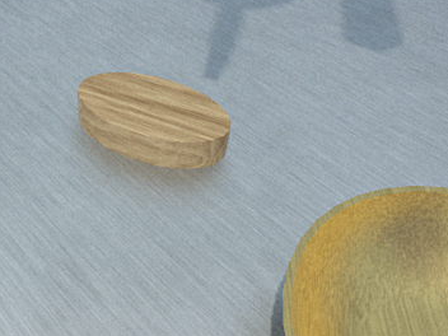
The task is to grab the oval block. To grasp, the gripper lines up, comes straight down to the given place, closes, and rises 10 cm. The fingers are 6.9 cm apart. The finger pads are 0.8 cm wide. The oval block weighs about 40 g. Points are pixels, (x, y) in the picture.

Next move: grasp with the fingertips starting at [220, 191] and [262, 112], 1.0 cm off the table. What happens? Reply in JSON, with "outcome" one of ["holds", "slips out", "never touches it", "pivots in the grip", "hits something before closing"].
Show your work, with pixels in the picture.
Way in: clear.
Between the pads: nothing. They close 0.5 cm to the side of it.
Answer: {"outcome": "never touches it"}
